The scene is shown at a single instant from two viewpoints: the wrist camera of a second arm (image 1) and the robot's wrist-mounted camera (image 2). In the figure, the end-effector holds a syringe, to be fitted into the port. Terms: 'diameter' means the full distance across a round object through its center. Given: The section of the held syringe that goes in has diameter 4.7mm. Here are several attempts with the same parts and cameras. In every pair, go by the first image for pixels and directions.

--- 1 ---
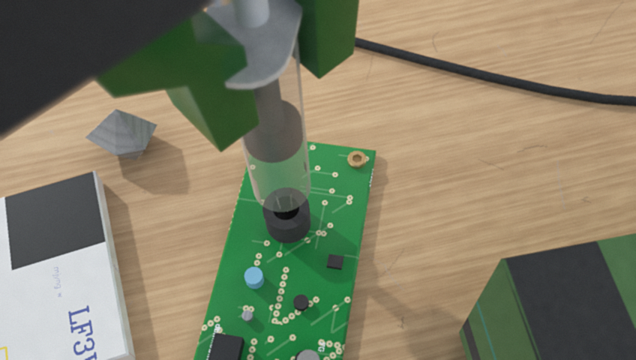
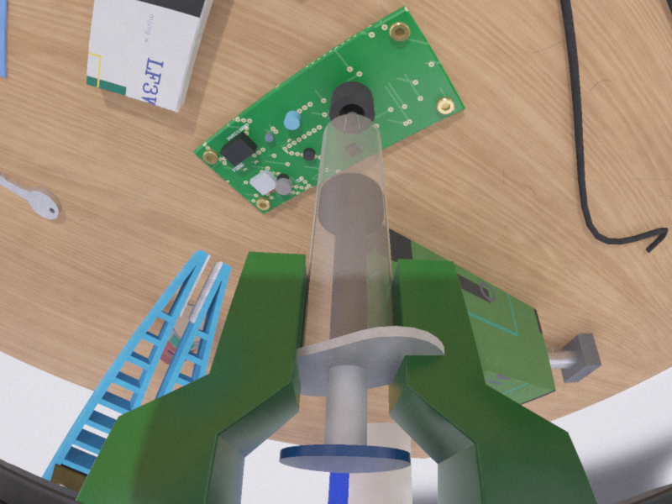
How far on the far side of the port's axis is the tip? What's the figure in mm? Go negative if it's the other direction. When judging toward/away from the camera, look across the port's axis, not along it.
0
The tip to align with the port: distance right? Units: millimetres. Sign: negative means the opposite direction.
0
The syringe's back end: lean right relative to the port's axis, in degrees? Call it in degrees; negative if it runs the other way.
0
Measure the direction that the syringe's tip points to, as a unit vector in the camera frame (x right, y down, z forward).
[0.03, 0.49, 0.87]

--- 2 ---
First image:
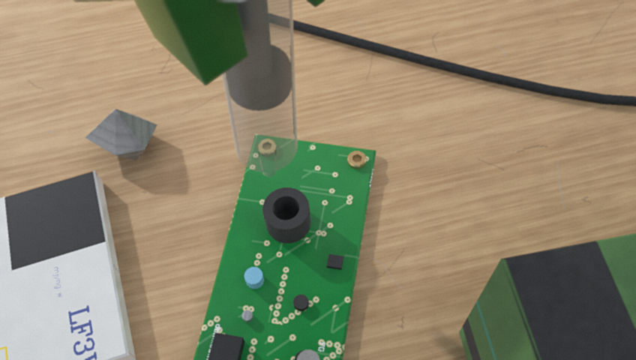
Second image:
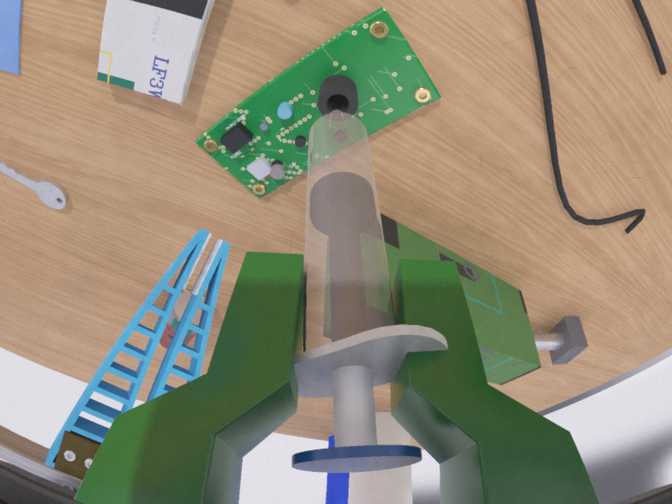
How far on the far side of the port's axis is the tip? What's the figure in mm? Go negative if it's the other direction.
4
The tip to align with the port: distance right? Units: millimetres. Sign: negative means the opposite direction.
3
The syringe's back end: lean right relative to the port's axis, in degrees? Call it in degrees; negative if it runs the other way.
3
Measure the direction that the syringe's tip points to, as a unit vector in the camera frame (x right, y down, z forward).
[-0.01, 0.51, 0.86]

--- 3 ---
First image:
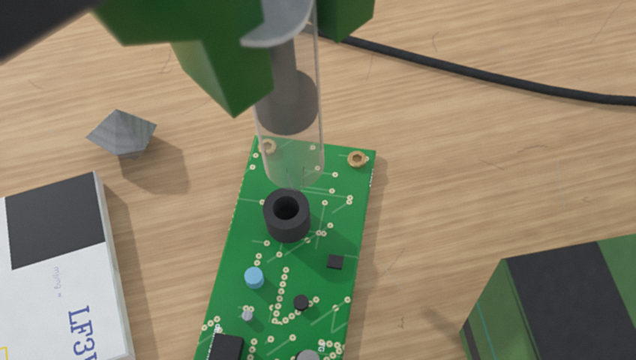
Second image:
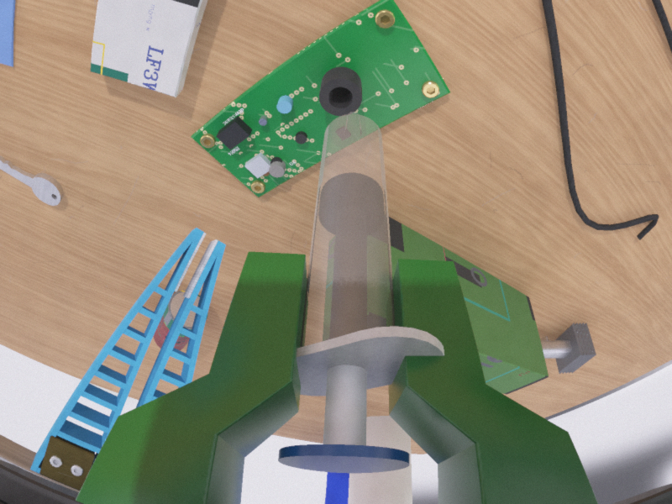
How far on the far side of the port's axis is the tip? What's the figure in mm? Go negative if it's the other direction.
1
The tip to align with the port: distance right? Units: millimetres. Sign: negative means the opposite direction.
-4
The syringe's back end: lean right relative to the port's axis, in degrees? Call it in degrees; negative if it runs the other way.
0
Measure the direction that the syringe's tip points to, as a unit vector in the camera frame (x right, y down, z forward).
[0.04, 0.49, 0.87]

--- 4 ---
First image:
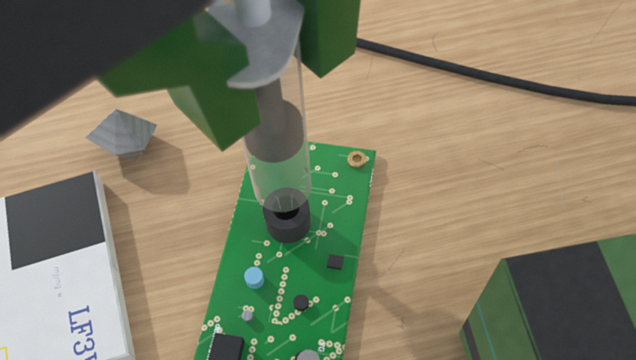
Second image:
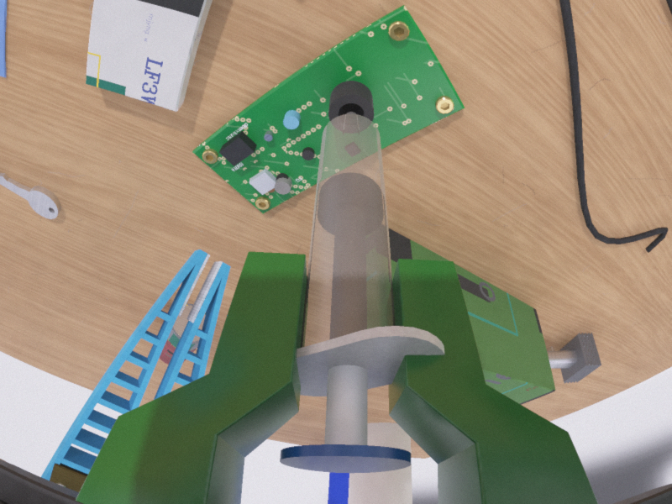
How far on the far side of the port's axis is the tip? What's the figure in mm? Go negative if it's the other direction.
0
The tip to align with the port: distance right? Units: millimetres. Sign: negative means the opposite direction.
0
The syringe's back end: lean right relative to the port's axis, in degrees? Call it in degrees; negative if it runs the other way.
0
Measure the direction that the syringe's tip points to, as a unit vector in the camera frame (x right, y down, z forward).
[0.03, 0.49, 0.87]

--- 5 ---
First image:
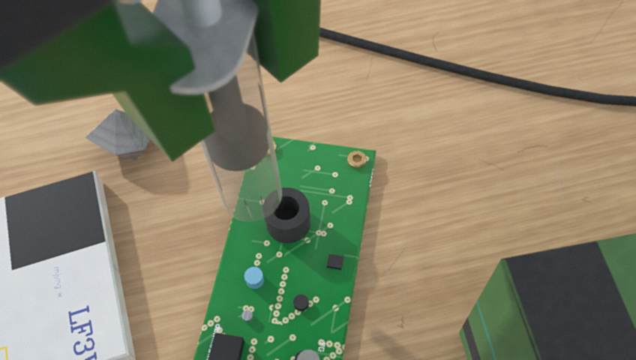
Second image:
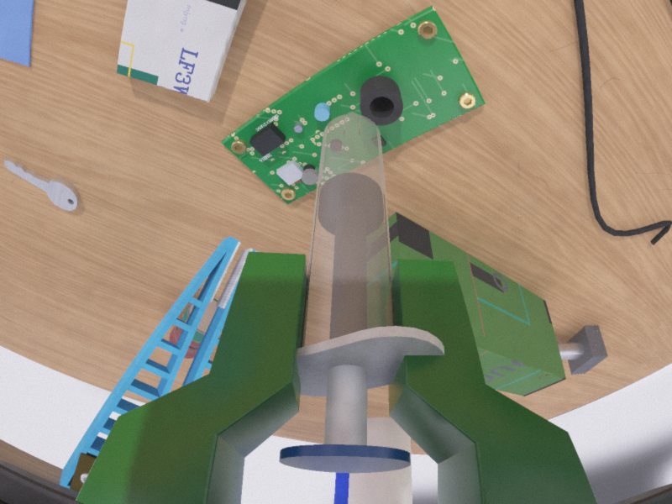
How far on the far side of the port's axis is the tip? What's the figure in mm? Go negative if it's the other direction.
-4
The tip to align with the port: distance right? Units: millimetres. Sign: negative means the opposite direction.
8
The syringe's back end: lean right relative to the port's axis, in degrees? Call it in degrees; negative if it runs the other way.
0
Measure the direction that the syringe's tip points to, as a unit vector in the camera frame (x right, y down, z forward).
[0.03, 0.49, 0.87]
